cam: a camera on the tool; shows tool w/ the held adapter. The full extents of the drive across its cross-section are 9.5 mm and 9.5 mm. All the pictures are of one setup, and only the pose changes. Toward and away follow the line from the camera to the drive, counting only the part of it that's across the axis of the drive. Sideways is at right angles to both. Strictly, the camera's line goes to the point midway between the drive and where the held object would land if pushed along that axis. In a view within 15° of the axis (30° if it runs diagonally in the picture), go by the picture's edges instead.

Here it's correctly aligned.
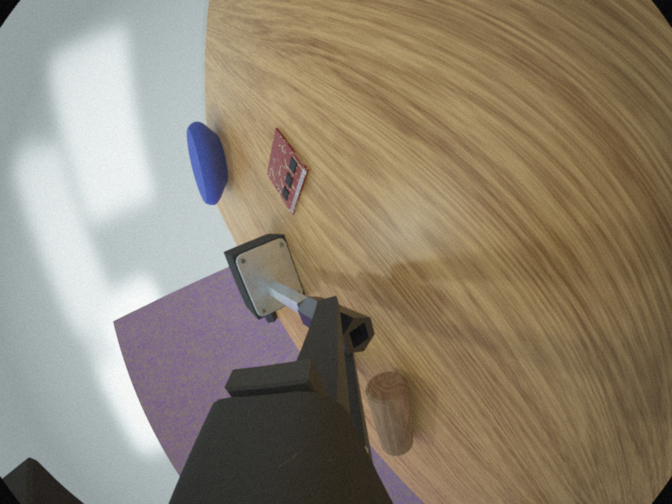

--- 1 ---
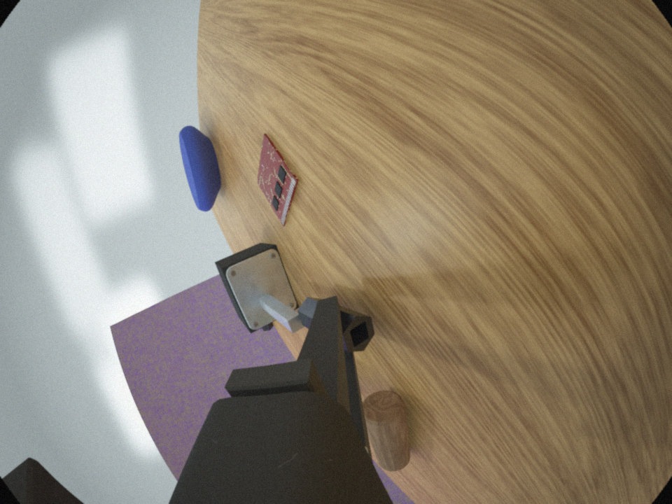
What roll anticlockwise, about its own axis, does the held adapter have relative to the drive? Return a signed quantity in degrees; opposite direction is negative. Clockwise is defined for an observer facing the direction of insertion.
-3
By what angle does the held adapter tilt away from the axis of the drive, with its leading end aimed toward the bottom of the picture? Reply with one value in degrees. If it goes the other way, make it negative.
1
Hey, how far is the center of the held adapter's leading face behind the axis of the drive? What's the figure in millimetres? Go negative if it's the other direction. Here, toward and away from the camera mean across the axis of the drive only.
2.9
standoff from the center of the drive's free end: 2.4 mm

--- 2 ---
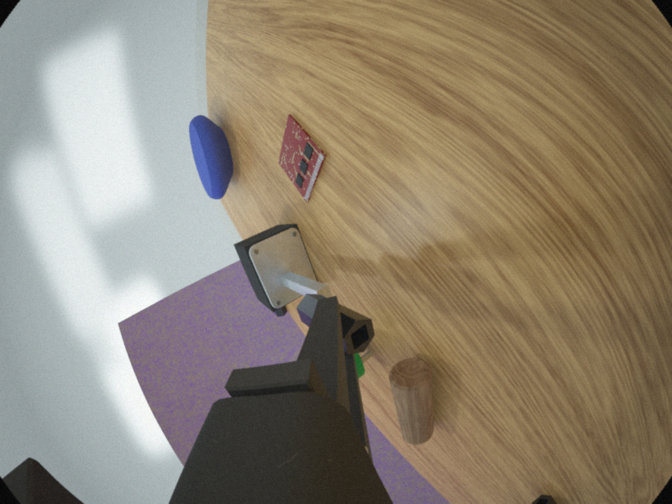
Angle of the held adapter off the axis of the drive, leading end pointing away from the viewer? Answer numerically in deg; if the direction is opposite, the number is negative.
-3
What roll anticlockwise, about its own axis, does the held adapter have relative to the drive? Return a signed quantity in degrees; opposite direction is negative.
-2
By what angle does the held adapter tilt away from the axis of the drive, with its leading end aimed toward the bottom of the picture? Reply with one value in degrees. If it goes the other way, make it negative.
-2
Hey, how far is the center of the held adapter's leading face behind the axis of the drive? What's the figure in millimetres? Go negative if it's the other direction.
-6.0
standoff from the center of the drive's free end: 0.8 mm

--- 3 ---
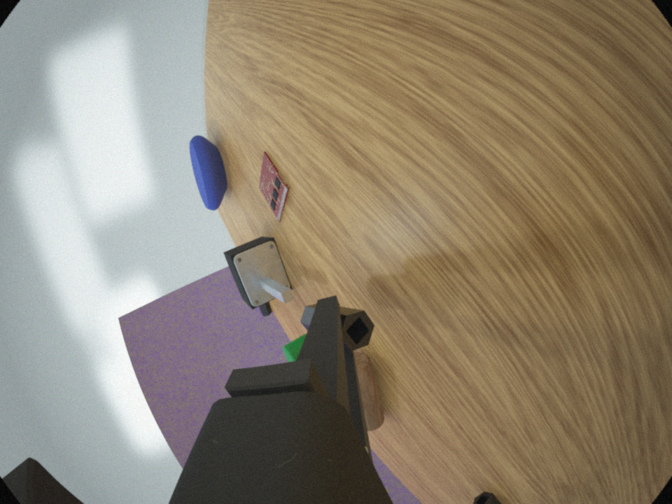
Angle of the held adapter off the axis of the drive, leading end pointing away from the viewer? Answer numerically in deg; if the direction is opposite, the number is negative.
8
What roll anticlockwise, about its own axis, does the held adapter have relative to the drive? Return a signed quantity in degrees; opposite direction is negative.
13
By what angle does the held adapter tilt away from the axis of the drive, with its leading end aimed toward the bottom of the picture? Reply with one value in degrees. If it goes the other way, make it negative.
6
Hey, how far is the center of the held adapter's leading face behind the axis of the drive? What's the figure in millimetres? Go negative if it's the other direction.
-2.9
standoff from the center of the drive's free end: 51.8 mm
